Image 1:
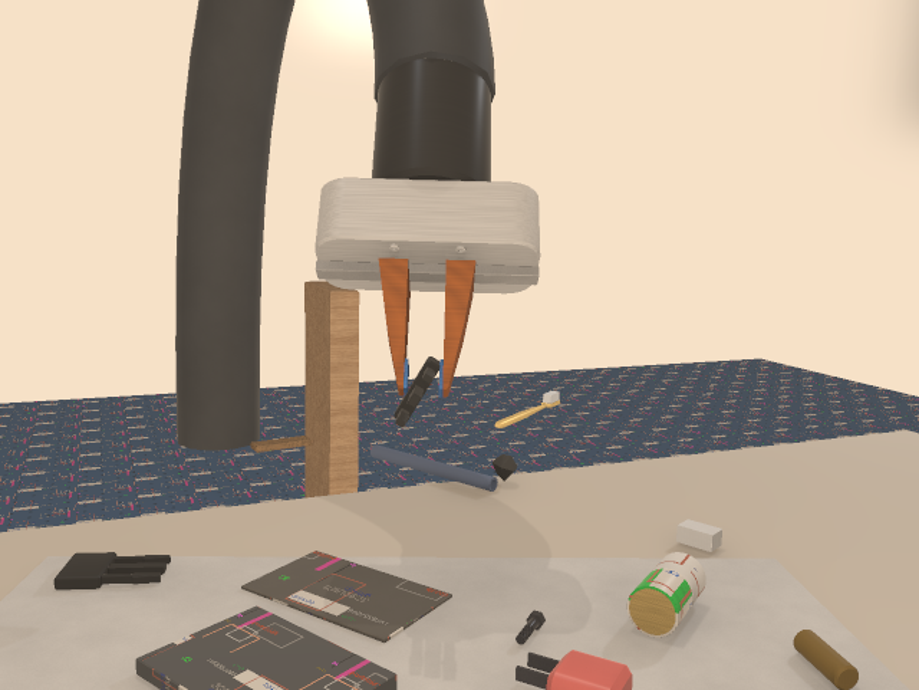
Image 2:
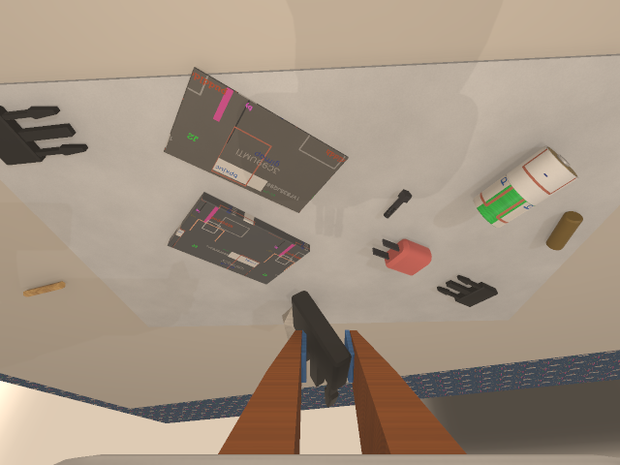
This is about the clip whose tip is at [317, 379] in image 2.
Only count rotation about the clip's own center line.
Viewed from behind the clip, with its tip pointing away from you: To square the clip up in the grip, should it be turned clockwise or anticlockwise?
Clockwise

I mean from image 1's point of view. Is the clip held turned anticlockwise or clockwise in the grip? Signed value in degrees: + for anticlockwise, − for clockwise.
-30.1

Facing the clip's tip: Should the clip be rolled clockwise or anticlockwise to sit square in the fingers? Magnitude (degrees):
30.1 deg anticlockwise

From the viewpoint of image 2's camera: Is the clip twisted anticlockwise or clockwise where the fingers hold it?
Anticlockwise
